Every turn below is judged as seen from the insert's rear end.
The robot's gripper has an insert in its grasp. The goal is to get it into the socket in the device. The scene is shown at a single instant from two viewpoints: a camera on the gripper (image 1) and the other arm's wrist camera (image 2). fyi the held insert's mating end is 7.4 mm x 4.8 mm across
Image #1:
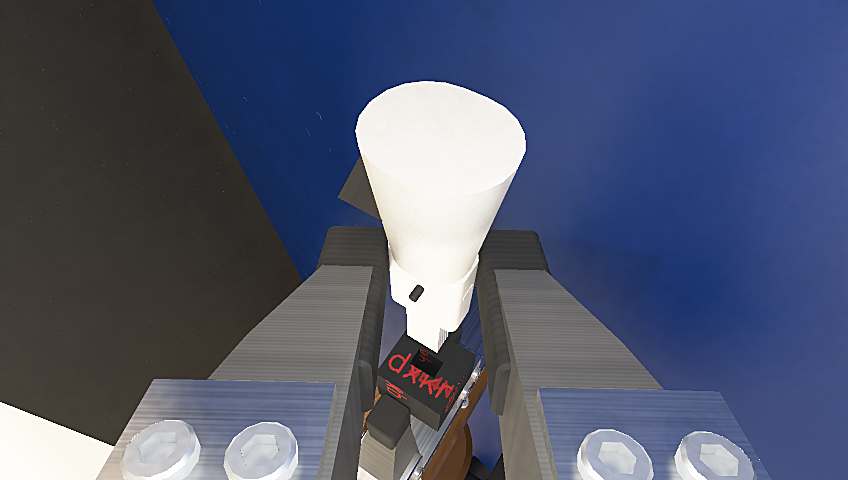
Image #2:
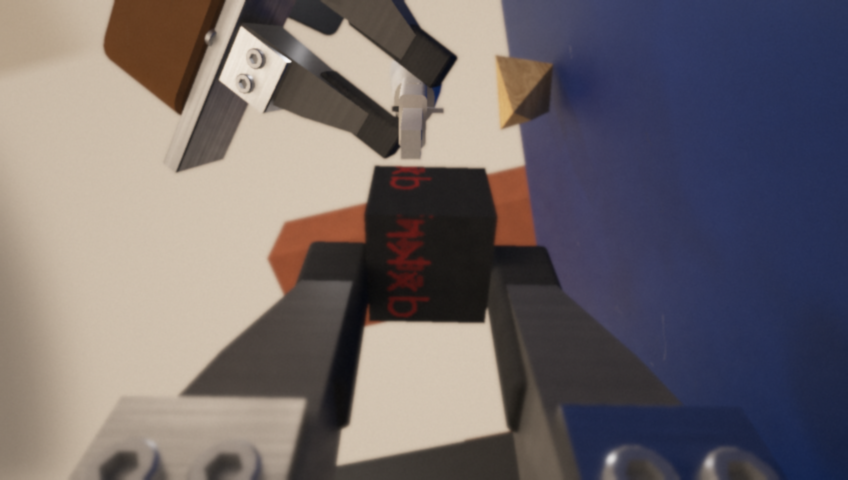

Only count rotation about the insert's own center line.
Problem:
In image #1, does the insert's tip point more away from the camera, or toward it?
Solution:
away

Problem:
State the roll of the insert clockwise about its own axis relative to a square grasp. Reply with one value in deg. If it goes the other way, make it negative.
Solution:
31.4

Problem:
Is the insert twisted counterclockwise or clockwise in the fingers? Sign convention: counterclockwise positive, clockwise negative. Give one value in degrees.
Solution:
-31.4
